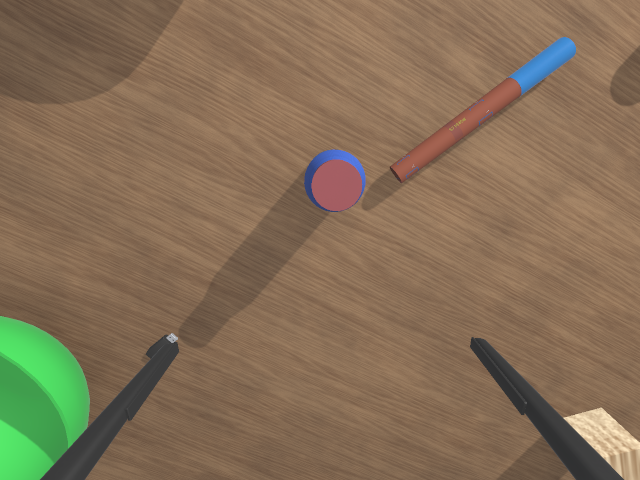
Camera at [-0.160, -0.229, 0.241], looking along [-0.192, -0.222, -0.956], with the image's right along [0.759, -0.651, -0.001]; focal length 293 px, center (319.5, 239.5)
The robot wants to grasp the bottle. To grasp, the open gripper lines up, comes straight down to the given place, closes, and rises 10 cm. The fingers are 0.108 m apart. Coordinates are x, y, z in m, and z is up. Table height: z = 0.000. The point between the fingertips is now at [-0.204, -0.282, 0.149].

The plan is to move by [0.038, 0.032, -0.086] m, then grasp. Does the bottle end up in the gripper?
Yes.
